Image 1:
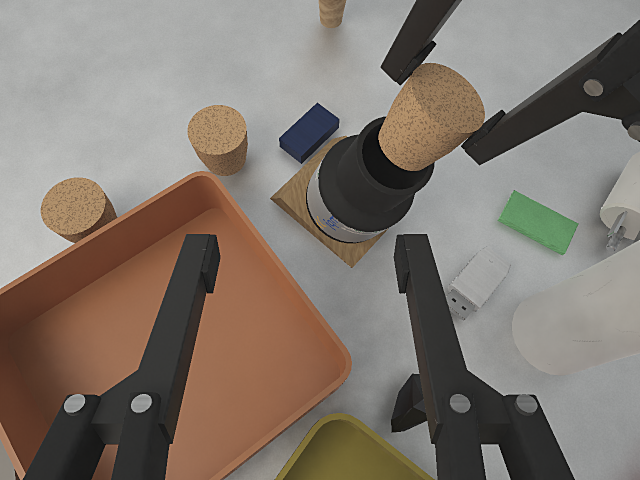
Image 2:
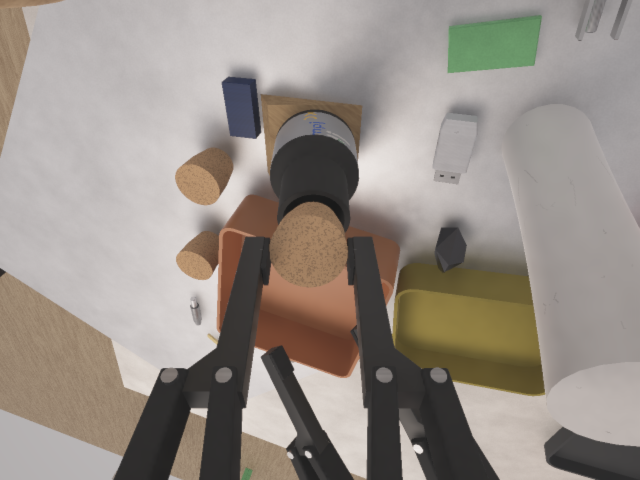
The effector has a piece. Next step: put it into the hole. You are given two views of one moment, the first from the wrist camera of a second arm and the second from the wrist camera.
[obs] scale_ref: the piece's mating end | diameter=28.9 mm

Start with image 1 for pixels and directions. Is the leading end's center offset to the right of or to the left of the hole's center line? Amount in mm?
Right, 1.0 mm
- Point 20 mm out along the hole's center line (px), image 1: [416, 136]

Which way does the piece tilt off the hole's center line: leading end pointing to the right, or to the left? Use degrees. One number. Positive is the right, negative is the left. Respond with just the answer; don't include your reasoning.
-10.7

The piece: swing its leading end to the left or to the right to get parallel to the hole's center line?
Right
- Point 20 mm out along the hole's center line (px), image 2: [313, 248]

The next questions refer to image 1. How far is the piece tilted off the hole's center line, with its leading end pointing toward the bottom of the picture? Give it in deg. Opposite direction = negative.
15.4

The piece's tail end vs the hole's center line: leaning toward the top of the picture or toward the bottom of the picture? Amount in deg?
Up, 15.4°
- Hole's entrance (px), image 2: [313, 220]

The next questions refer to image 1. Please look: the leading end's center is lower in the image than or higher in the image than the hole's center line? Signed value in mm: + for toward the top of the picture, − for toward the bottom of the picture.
1.4
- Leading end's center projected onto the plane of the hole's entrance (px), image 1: [398, 152]
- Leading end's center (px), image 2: [312, 226]
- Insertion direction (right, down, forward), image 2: [0.00, -0.66, 0.75]
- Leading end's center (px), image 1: [404, 146]
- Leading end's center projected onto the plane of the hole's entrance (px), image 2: [313, 217]
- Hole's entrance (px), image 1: [396, 155]
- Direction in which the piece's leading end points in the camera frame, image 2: [0.04, -0.38, 0.92]
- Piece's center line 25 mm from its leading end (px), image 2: [309, 248]

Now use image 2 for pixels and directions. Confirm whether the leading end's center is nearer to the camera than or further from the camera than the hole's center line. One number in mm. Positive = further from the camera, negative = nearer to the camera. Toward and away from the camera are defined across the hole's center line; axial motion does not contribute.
-1.7

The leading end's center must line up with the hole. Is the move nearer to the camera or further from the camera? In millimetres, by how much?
Further, 1.7 mm

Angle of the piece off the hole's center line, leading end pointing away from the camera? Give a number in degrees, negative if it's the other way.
18.7

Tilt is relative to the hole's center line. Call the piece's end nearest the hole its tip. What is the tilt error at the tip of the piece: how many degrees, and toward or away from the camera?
18.7° away from the camera
